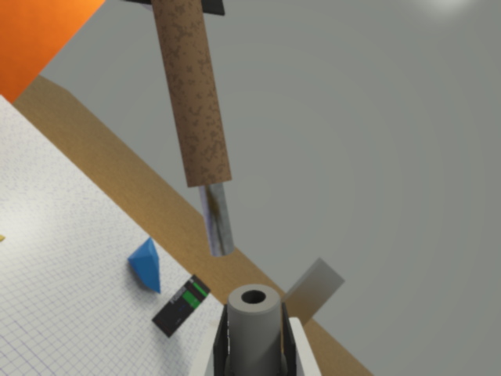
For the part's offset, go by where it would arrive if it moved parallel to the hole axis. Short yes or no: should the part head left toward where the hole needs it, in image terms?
No
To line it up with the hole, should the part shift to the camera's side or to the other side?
the other side
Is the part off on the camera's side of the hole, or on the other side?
the camera's side
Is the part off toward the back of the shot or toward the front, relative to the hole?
Toward the front
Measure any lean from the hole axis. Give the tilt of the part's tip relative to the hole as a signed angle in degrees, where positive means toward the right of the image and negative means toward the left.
+8°
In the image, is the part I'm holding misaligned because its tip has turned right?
Yes
